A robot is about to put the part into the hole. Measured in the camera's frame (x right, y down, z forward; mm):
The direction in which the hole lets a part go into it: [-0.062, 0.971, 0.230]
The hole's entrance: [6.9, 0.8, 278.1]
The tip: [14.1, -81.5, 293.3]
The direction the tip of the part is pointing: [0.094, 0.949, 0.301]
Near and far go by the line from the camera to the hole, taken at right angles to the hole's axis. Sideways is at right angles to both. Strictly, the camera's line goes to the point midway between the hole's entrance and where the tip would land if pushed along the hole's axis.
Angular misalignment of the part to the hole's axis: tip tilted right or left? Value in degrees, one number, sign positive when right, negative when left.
9

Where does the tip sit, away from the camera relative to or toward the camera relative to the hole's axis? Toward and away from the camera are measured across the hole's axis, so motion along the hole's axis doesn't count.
away

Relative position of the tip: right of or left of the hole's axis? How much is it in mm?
1.0 mm right

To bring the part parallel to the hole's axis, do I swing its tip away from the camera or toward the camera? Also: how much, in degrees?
5° toward
